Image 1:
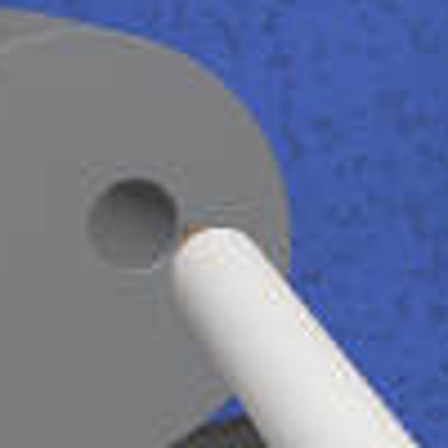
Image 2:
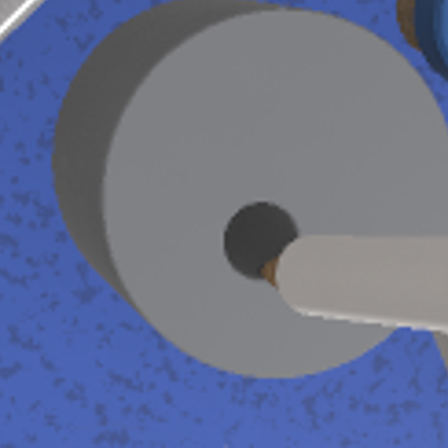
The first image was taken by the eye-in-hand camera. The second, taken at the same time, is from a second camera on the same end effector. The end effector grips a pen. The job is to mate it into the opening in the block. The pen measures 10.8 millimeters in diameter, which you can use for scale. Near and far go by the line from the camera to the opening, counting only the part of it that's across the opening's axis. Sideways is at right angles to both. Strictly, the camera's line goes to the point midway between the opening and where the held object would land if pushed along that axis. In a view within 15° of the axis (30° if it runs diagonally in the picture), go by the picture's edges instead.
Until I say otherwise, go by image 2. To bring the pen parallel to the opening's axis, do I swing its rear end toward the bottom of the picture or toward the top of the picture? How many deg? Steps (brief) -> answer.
Leading end at (261, 271)
50 mm back along its center line: (408, 281)
If it were straight, that would be at (383, 349)
The difference has a component of 71.4 px toward the top of the picture
At about 8.34 px/mm, that's 71.4 / 8.34 = 8.6 mm
Its rear end leans asin(8.6 / 50) = 10° that way, so its leading end points toward the bottom of the picture
Final answer: 10 degrees down
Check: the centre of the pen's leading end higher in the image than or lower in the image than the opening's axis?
lower
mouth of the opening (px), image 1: (135, 226)
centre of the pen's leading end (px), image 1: (186, 229)
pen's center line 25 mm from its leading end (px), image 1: (226, 286)
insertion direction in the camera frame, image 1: [-0.40, -0.14, 0.91]
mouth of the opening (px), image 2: (261, 240)
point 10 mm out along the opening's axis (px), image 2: (281, 252)
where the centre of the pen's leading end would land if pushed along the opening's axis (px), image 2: (244, 259)
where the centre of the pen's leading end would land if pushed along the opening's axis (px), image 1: (163, 218)
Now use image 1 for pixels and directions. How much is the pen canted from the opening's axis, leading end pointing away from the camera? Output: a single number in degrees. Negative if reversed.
5
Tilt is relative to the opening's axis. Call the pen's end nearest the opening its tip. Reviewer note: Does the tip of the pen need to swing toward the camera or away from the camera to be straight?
The tip needs to swing 5° toward the camera.
